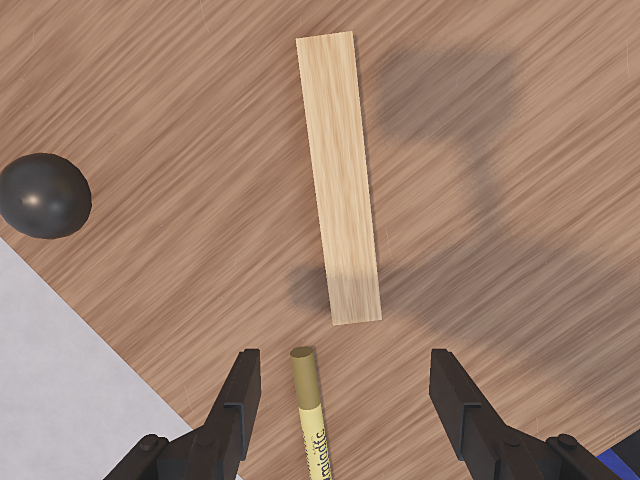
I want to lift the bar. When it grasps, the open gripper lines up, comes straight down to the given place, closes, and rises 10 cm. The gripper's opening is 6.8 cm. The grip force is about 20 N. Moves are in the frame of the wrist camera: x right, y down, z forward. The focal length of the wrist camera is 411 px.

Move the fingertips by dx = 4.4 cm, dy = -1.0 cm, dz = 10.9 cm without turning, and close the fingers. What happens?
A finger hits the bar on the way in.

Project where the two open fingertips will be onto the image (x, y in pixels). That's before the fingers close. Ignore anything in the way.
[350, 304] and [451, 304]

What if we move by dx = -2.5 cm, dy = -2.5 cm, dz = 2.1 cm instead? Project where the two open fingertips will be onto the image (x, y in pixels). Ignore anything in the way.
[213, 303] and [363, 302]

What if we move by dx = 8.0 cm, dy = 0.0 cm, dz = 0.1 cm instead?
[458, 371] and [627, 371]

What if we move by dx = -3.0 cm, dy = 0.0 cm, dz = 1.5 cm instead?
[197, 361] and [353, 361]

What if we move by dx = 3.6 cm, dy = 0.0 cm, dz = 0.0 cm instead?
[350, 372] and [519, 371]

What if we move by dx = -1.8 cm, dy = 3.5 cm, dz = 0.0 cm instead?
[216, 460] and [385, 459]

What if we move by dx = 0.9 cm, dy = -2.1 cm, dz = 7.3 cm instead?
[295, 296] and [412, 295]

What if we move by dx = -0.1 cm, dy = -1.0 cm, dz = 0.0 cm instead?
[257, 347] and [426, 346]
